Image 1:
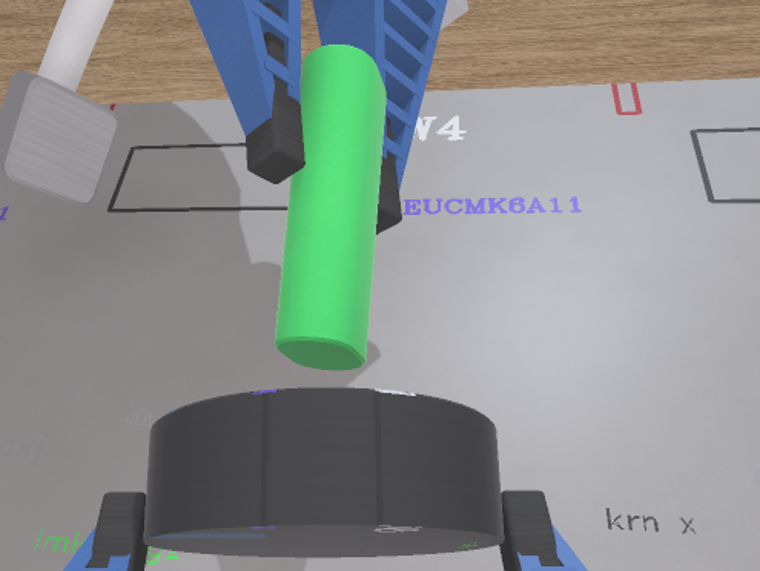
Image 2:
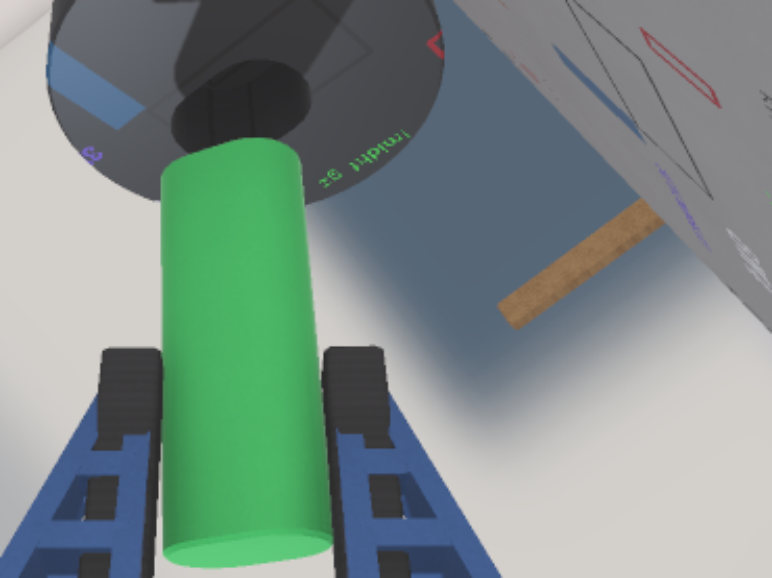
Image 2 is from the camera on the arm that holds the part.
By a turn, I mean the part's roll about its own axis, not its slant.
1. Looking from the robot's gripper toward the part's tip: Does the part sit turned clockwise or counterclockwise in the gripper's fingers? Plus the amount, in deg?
25° counterclockwise
